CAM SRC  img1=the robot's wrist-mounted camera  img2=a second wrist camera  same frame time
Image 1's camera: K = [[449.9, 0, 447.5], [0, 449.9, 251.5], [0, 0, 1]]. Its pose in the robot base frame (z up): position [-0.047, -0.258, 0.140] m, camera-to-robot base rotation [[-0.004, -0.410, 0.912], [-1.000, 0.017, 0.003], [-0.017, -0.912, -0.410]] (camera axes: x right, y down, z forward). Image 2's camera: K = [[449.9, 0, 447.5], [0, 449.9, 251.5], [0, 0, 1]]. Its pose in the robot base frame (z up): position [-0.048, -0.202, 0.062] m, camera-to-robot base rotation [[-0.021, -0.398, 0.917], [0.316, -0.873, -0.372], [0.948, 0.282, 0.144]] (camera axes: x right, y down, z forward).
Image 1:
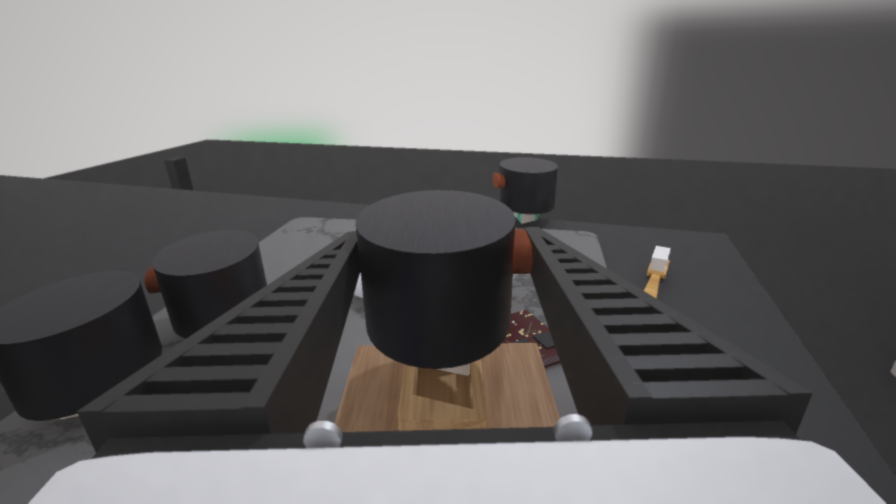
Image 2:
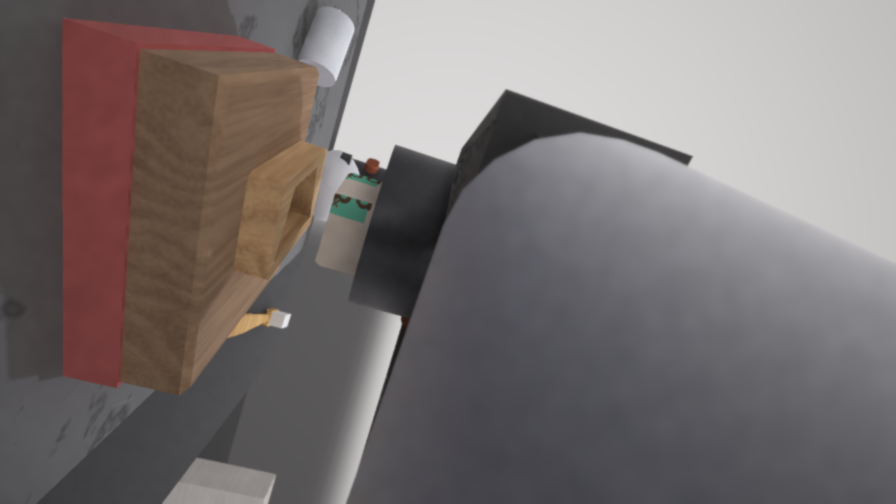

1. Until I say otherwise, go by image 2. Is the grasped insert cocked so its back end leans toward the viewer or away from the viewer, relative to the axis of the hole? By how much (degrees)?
away, 1 degree

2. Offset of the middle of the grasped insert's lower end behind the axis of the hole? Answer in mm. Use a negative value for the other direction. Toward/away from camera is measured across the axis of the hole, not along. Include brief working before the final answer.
Image 2: leading end at (335, 210), hole at (300, 207)
Image 1: leading end at (439, 343), hole at (442, 370)
Let g be the gap along the axis, d the offset away from image 2's camera, and s the offset downward in image 2
s ≈ -2.1 mm
In image 2 it looks 9.9 mm out along the axis: 0.98 g + 0.18 d = 9.9
In image 1 it looks 9.3 mm out along the axis: 0.78 g + 0.58 d - 0.24 s = 9.3
Solving: g = 9.7 mm, d = 2.1 mm
Answer: 2.1

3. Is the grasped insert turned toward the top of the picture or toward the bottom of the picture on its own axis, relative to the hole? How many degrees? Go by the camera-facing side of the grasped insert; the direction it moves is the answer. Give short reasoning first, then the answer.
Across its leading end, its midline runs from (328, 236) to (342, 182)
Matched to the hole, that would run from (328, 237) to (342, 182)
So it's rolled about 1° toward the bottom of the picture
Answer: down, 1 degree

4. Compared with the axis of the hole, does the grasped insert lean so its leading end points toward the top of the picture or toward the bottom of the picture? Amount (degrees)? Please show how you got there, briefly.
Leading end at (335, 210)
30 mm back along its center line: (428, 238)
If it were straight, that would be at (428, 238)
The difference has a component of 0.1 px toward the top of the picture
At about 3.16 px/mm, that's 0.1 / 3.16 = 0.0 mm
Its back end leans asin(0.0 / 30) = 0° that way
Answer: 0 degrees
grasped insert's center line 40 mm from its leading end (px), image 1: (436, 238)
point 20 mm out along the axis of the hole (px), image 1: (441, 323)
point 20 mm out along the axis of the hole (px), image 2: (365, 226)
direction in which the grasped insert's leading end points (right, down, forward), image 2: [-0.95, -0.28, -0.16]
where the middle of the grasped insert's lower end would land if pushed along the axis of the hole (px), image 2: (304, 201)
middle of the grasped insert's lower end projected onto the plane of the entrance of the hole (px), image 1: (439, 365)

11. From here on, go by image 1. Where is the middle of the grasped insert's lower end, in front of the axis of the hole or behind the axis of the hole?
behind

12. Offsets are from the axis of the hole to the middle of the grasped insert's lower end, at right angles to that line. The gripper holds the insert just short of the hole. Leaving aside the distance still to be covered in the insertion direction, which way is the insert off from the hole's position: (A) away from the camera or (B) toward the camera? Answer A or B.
A
